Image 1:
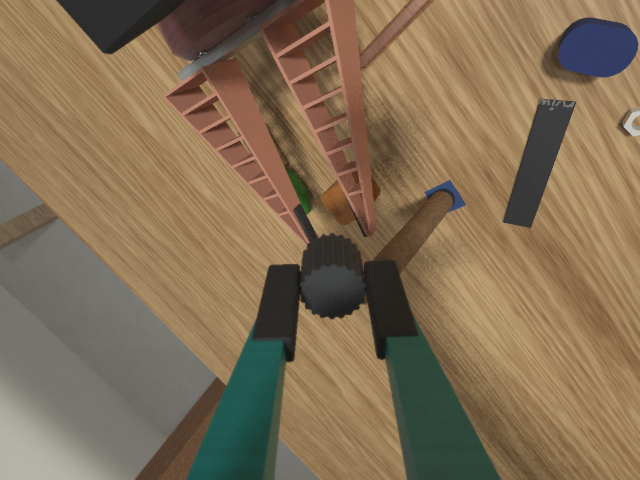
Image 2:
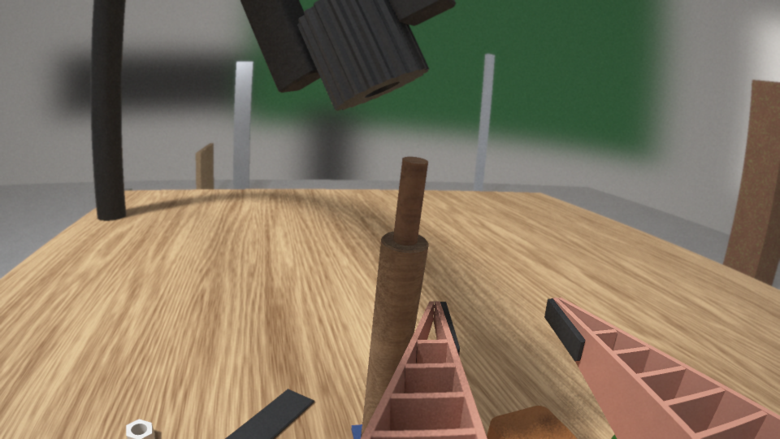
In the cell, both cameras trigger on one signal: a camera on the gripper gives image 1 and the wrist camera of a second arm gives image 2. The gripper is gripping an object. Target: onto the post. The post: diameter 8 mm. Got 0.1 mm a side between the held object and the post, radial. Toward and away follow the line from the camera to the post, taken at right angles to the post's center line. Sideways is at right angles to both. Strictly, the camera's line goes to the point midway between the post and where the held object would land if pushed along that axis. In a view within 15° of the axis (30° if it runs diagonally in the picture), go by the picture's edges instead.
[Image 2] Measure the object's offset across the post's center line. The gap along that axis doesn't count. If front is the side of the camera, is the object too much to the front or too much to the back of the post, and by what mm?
Too much to the front, 32 mm.

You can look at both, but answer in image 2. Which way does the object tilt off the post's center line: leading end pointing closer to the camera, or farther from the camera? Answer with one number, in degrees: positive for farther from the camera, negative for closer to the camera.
-12

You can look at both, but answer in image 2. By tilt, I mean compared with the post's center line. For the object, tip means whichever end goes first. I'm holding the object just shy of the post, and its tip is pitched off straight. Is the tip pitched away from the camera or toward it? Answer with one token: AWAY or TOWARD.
TOWARD

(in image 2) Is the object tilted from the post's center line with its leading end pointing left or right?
Right

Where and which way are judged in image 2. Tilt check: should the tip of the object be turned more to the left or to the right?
left
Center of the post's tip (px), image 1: [360, 297]
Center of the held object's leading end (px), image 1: [331, 259]
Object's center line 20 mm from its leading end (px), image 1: [332, 290]
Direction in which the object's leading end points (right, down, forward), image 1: [0.01, -0.49, 0.87]
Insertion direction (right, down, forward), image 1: [0.54, -0.44, 0.72]
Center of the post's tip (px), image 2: [415, 160]
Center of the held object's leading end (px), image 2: [382, 89]
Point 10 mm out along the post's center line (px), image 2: [419, 127]
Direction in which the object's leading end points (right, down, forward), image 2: [0.40, 0.90, 0.17]
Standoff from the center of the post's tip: 23 mm
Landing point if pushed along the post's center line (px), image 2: [372, 189]
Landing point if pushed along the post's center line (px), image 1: [359, 233]

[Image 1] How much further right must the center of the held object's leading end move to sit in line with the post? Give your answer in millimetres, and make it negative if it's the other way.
20

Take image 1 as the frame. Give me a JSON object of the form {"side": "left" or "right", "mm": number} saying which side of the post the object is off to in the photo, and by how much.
{"side": "left", "mm": 20}
